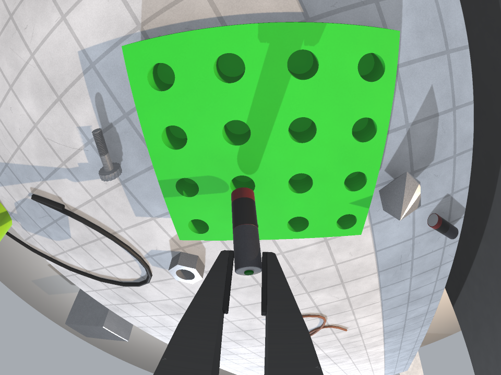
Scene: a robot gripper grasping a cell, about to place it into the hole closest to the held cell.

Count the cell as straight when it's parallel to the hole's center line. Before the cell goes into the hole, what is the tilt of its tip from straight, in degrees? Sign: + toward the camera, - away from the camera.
+14°
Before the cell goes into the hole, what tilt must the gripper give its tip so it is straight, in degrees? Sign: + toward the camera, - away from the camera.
-14°
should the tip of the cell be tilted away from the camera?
yes
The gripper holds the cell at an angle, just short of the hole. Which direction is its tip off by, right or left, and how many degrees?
Left, 8 degrees
